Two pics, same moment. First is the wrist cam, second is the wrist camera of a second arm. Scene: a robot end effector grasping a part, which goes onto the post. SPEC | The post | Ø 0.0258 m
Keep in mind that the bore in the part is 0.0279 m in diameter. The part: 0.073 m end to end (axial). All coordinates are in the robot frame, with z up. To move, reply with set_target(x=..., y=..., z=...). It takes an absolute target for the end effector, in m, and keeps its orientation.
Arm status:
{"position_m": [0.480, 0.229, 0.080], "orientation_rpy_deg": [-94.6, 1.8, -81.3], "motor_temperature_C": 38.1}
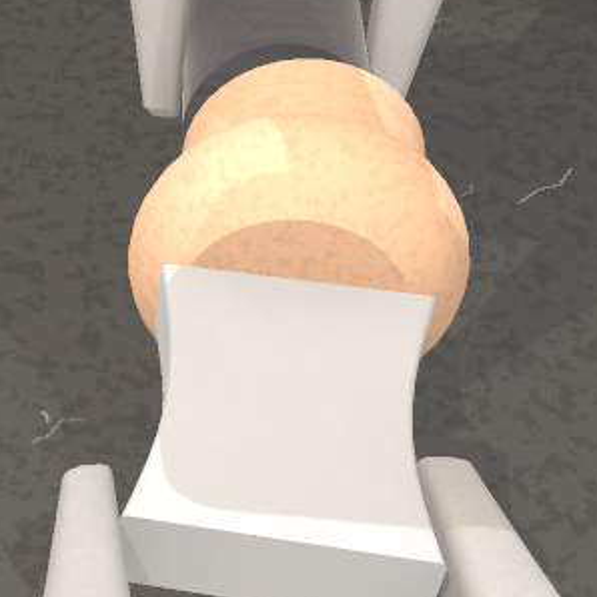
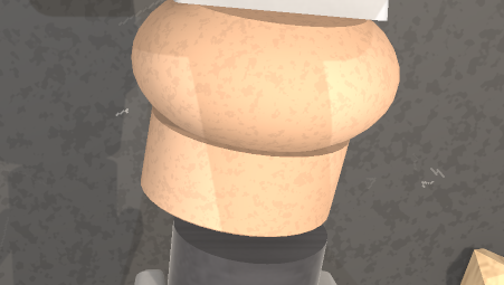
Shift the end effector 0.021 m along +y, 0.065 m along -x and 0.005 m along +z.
set_target(x=0.415, y=0.250, z=0.085)
